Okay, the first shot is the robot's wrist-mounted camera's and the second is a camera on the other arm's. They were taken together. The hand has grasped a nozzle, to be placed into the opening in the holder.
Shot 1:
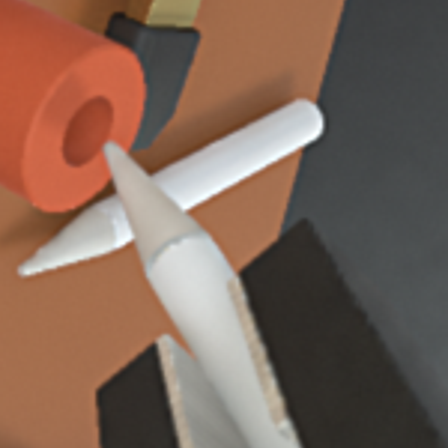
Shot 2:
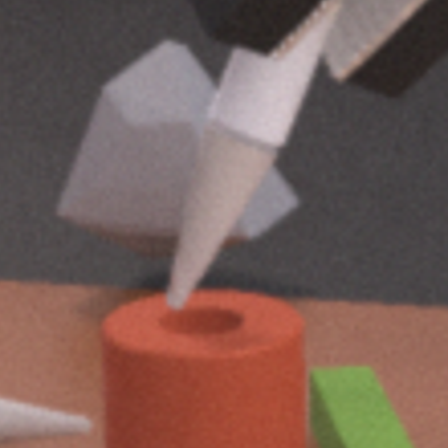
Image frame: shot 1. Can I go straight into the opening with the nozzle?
No. Tilt the nozzle's back end 22° toward the top of the picture and 11° further from the camera, pivoting on its tip. Shift the nozzle 5 mm nearer to the camera. Then slide it straight in.
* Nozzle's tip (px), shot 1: [109, 146]
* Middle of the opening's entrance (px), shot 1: [88, 132]
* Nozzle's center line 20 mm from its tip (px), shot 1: [188, 273]
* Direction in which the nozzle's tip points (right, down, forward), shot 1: [-0.36, -0.75, 0.56]
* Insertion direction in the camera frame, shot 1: [-0.70, -0.48, 0.52]
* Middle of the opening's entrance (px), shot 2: [202, 321]
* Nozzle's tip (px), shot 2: [173, 305]
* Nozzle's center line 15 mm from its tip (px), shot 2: [231, 165]
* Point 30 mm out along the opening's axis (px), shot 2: [193, 18]
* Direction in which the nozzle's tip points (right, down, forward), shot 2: [-0.38, 0.92, 0.05]
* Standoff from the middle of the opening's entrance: 0 mm
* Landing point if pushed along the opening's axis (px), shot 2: [173, 310]
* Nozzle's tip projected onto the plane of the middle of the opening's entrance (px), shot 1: [106, 144]
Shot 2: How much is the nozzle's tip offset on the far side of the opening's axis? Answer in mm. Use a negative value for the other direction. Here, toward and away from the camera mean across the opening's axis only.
4
